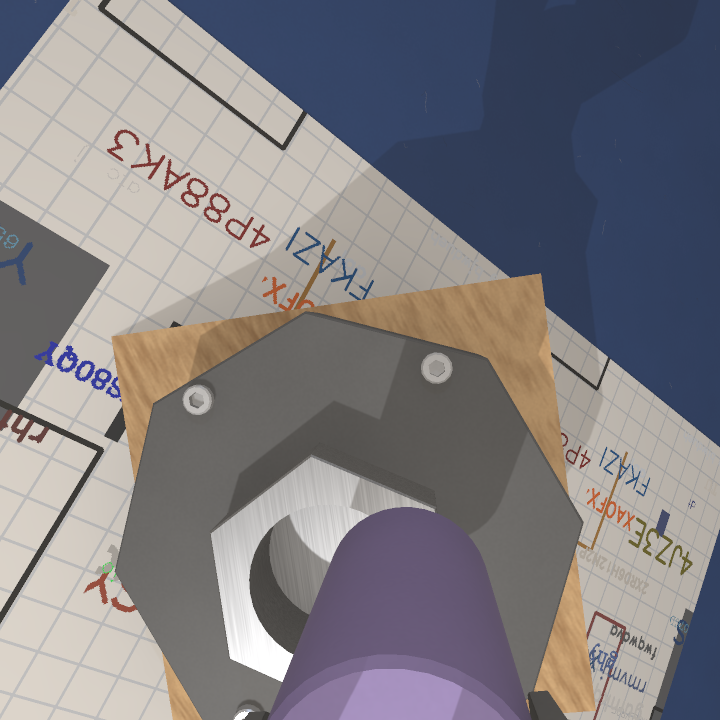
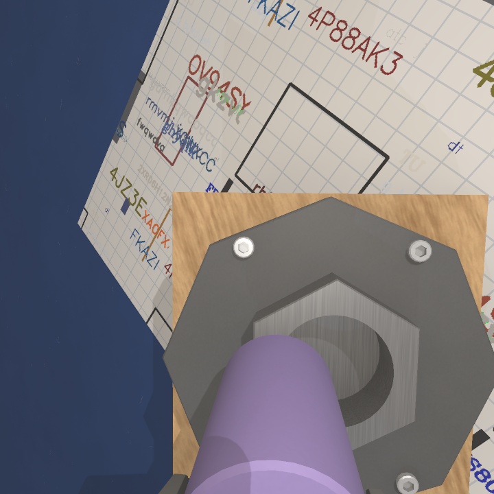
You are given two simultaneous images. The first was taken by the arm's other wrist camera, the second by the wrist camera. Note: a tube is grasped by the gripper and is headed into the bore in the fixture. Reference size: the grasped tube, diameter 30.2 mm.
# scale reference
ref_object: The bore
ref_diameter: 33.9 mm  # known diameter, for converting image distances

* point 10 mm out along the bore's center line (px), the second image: [338, 387]
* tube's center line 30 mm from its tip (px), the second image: [275, 457]
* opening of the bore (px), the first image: [329, 585]
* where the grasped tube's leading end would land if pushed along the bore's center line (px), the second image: [277, 375]
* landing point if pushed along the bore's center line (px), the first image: [407, 568]
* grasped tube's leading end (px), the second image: [276, 387]
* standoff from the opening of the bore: 8.0 mm
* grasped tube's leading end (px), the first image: [407, 586]
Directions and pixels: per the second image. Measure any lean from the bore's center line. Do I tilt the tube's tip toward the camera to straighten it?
No.
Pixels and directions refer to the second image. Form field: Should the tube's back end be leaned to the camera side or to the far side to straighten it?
The back end should be leaned 2° to the camera side.
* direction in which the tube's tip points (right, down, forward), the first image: [0.10, -0.03, 0.99]
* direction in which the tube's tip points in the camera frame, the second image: [0.08, -0.12, 0.99]
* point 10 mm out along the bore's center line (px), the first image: [322, 609]
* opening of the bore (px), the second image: [334, 372]
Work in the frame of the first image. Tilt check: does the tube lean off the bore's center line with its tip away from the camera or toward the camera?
away
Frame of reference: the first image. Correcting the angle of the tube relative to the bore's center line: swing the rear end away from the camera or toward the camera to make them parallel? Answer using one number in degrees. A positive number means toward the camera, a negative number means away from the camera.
-2
